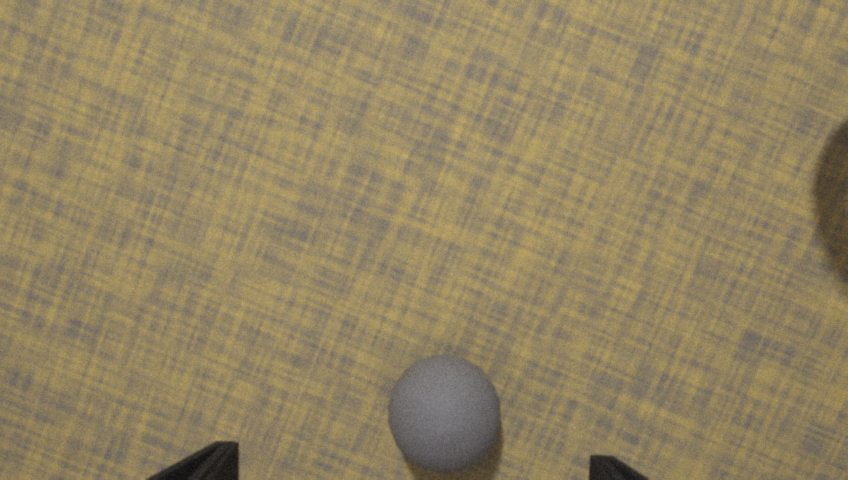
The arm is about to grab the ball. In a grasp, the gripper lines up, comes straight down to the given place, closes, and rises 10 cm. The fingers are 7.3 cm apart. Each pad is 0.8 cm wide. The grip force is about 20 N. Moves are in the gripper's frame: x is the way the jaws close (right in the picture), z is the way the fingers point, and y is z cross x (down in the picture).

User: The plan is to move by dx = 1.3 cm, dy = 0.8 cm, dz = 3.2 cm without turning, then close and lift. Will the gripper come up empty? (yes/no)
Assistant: no

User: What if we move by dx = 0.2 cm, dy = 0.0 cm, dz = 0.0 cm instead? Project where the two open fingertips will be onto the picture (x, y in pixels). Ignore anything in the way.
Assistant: [250, 461] and [599, 473]

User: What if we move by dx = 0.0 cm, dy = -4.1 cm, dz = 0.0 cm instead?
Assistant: [241, 265] and [600, 279]

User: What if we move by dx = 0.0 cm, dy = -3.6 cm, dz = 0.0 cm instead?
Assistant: [241, 291] and [599, 305]
